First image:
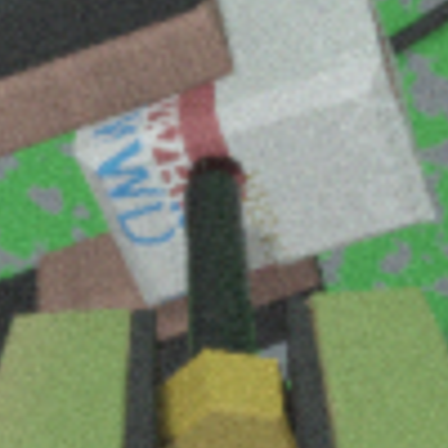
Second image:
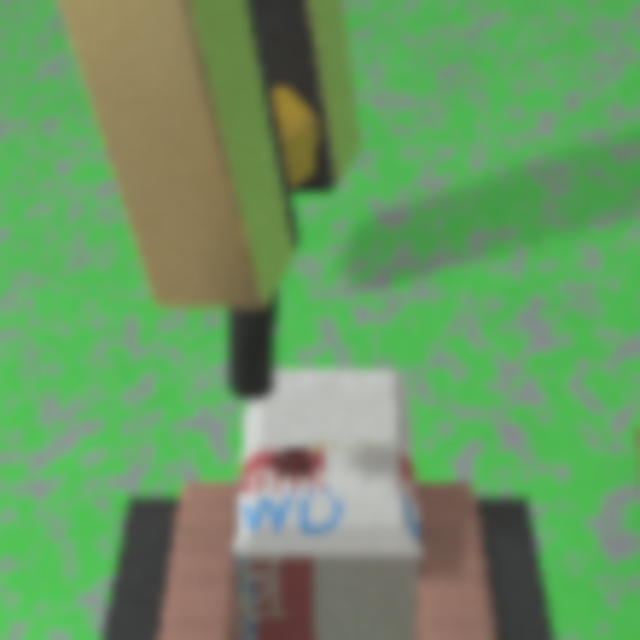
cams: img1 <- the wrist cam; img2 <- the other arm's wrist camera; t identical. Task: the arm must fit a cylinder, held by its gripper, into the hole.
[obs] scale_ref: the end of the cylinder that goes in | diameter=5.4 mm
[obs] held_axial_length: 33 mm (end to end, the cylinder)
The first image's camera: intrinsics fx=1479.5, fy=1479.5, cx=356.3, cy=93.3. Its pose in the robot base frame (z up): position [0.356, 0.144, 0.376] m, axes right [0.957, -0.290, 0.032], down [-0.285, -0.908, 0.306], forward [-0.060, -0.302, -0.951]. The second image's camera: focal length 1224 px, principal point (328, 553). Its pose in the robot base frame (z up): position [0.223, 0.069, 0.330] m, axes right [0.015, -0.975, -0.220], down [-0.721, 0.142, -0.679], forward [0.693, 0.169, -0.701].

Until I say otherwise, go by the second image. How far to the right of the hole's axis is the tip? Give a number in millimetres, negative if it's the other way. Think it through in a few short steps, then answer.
Tip at (251, 388), hole at (295, 462)
Gap along the axis ≈ 10.0 mm
Pushed straight in, it lands at (255, 455)
Its miss has a component of 40.5 px left
Scale that way ≈ 8.44 px/mm
Offset = 40.5 / 8.44 = 4.8 mm
Answer: -4.8

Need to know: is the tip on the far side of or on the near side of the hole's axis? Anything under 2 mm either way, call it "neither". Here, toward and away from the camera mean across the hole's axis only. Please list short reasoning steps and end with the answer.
The second image: tip at (251, 388), hole at (295, 462)
The first image: tip at (212, 192), hole at (216, 178)
Let g be the gap along the axis, d the offset away from the second image's camera, and s the offset to the right in the second image
s ≈ -4.8 mm
In the second image it looks 8.3 mm out along the axis: 0.74 g + 0.67 d + 0.01 s = 8.3
In the first image it looks -0.4 mm across the axis (right is positive): 0.93 d + 0.37 s = -0.4
Solving: g = 9.9 mm, d = 1.5 mm
Answer: neither
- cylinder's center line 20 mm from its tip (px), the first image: (222, 339)
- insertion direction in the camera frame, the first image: [-0.09, -0.50, 0.86]
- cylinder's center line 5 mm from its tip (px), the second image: (252, 352)
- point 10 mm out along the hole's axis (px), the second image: (294, 395)
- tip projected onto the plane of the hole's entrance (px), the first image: (211, 136)

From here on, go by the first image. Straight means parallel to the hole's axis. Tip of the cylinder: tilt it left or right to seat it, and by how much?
Right by 2°

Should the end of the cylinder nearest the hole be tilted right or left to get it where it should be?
right
